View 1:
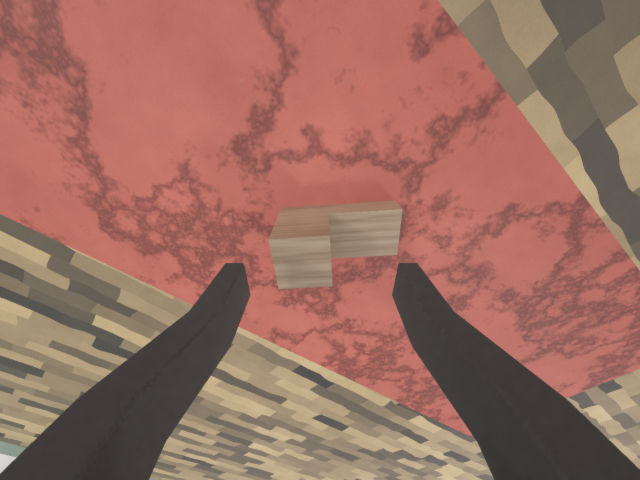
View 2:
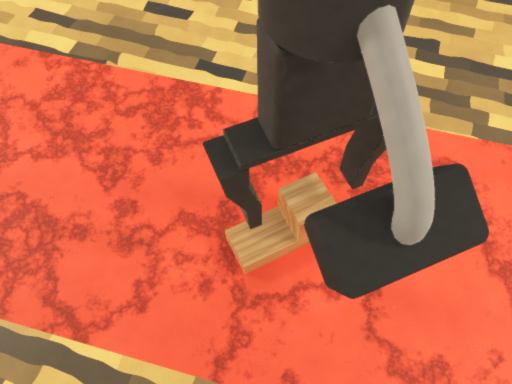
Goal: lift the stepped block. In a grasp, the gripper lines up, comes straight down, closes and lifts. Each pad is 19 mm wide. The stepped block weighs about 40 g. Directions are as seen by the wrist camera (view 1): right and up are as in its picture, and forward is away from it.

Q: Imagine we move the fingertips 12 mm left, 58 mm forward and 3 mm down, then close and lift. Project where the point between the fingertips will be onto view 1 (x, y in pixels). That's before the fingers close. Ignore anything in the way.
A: (303, 269)

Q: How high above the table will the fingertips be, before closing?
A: 16 mm

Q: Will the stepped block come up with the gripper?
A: No.
